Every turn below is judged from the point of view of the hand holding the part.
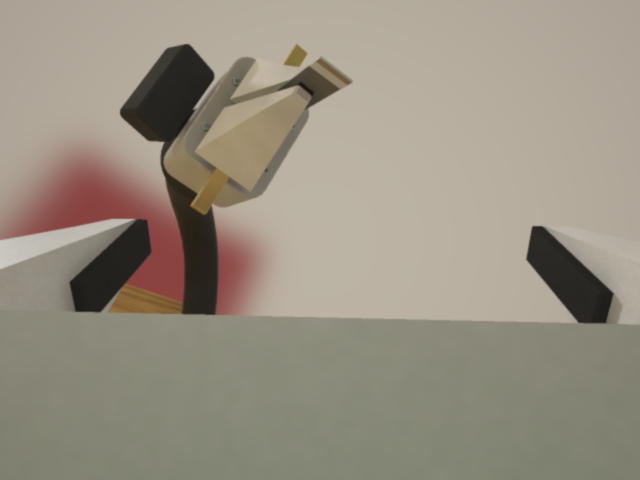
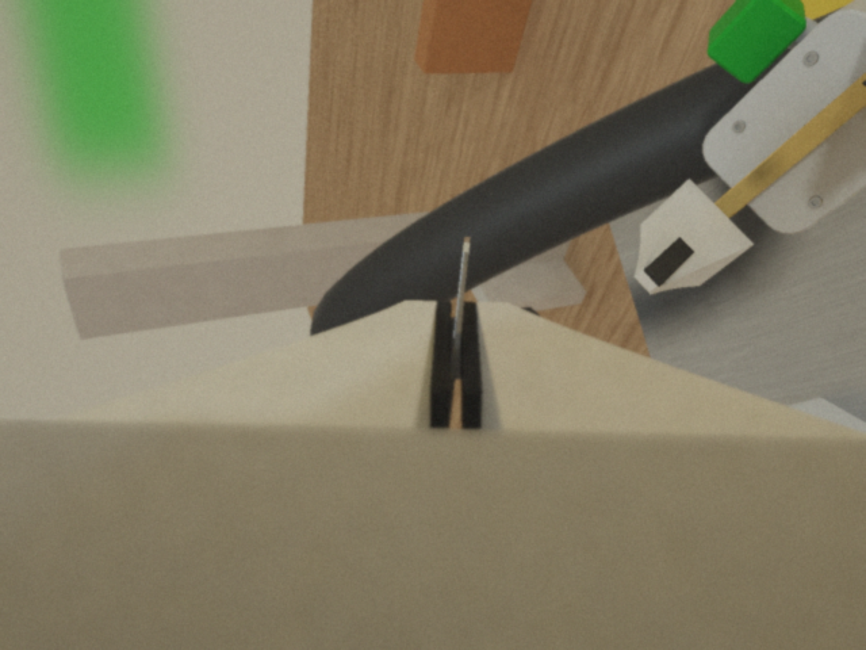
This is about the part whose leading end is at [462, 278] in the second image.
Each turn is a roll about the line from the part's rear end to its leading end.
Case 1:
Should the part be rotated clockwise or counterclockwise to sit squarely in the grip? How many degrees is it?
counterclockwise, 5 deg

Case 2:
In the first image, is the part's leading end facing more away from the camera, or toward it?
toward

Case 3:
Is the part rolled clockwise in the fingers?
yes
